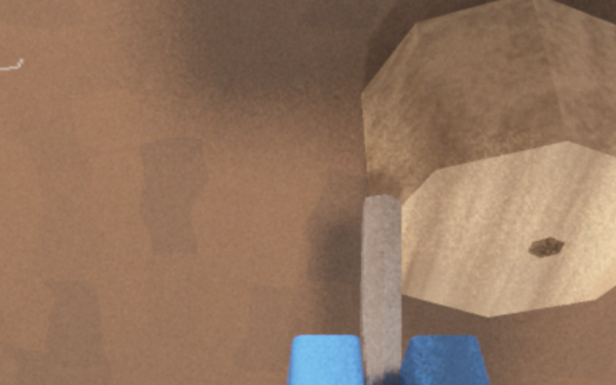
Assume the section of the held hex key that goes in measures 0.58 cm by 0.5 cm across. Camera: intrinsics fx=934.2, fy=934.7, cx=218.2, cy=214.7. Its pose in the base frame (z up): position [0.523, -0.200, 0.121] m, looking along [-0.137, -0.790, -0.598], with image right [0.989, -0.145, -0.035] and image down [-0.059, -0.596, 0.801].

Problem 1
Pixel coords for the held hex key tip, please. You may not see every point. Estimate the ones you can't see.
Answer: [381, 202]
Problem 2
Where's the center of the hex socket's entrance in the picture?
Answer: [545, 247]
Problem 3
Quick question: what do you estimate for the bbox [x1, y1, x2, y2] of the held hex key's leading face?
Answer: [363, 192, 401, 211]
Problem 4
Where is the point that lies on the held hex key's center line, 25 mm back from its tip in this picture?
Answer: [379, 371]
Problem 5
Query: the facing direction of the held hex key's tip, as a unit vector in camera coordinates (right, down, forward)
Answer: [0.10, -0.87, 0.49]
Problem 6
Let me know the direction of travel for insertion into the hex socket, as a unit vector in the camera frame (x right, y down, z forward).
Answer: [0.03, -0.80, 0.60]
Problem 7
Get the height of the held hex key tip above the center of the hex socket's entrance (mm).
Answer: 8.4 mm
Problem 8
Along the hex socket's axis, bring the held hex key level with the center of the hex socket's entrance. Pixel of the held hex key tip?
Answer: [377, 156]
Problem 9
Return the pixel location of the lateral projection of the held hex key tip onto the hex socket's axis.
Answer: [555, 291]
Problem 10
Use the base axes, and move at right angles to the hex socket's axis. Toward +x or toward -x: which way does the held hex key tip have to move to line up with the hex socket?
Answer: +x
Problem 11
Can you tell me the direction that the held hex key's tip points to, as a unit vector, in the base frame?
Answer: [0.08, 0.12, -0.99]
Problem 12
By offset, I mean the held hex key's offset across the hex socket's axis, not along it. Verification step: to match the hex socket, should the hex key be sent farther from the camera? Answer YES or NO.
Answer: YES
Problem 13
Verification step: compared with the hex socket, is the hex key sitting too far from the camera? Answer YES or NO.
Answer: NO
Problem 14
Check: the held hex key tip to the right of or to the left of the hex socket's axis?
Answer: Left
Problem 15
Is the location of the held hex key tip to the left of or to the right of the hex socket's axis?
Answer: Left
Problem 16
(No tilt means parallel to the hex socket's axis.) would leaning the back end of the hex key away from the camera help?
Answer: no
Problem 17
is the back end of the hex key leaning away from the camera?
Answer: yes
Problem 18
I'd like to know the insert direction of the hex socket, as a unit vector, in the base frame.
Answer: [0.00, 0.00, -1.00]
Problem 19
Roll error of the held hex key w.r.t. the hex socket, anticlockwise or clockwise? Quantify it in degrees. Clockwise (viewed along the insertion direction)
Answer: 0°
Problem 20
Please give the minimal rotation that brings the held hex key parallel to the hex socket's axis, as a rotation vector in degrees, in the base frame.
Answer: [-7, 5, 0]
